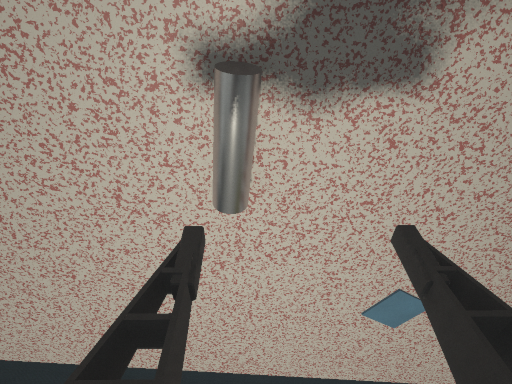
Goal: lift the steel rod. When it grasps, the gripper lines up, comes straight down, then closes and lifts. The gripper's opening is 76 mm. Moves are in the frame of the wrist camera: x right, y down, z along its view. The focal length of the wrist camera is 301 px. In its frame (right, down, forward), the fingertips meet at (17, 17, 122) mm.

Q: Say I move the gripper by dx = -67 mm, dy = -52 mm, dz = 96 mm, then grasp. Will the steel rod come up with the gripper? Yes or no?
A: No
